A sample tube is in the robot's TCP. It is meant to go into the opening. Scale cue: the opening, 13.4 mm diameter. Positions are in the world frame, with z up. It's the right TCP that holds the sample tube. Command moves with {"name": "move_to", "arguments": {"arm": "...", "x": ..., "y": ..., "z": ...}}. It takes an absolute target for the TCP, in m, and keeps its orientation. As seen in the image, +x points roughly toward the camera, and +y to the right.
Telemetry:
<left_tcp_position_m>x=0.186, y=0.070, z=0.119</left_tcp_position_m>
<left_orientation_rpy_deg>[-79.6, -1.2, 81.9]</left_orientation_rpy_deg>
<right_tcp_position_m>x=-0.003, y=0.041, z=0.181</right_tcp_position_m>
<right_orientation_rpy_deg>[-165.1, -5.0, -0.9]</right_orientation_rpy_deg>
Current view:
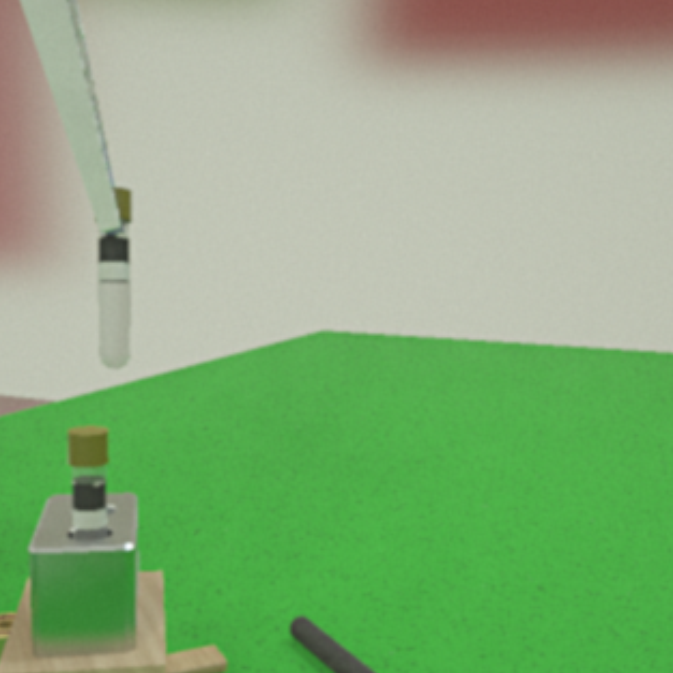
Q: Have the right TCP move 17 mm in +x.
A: {"name": "move_to", "arguments": {"arm": "right", "x": 0.014, "y": 0.041, "z": 0.181}}
